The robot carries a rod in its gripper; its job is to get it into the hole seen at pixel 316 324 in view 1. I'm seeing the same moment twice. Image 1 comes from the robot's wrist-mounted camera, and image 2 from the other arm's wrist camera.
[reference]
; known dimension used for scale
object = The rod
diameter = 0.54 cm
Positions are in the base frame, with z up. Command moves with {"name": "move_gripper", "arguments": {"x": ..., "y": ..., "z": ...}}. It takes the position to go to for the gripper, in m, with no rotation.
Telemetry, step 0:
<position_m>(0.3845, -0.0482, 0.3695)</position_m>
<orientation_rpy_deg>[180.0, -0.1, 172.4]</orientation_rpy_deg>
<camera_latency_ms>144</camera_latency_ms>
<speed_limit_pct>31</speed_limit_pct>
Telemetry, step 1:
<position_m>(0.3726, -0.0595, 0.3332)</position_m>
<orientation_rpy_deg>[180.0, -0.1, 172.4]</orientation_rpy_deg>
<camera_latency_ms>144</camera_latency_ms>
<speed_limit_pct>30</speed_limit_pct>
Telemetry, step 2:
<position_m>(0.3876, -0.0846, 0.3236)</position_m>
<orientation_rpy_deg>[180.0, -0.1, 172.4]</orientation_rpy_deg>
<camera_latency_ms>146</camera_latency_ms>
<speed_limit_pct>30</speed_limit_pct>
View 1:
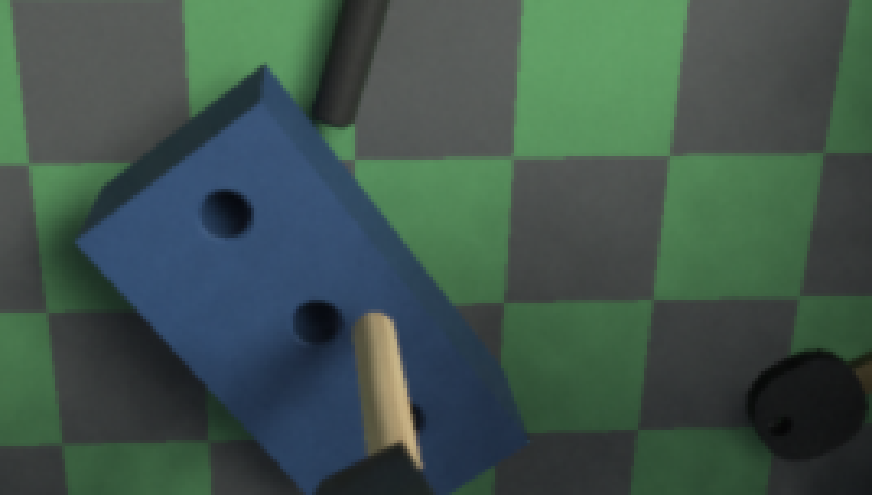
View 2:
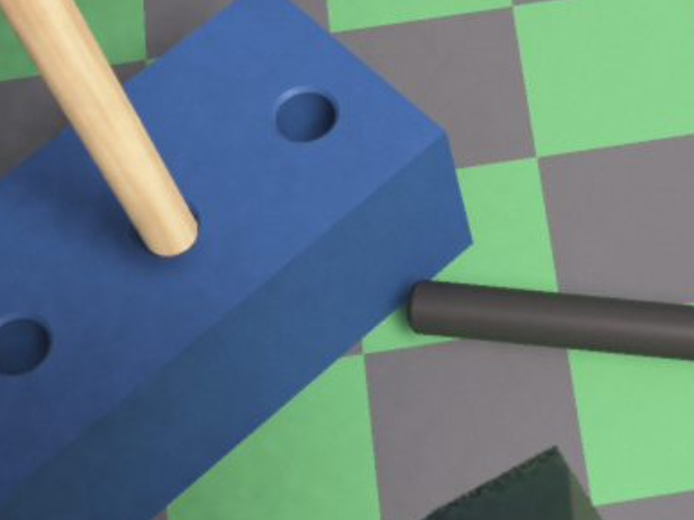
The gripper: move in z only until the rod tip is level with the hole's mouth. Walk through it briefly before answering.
Now at (0.3876, -0.0846, 0.3236)
Move by (0.0000, 0.0000, -0.0082)
x: 0.3876 + 0.0000 = 0.3876
y: -0.0846 + 0.0000 = -0.0846
z: 0.3236 - 0.0082 = 0.3154
=> {"name": "move_gripper", "arguments": {"x": 0.3876, "y": -0.0846, "z": 0.3154}}
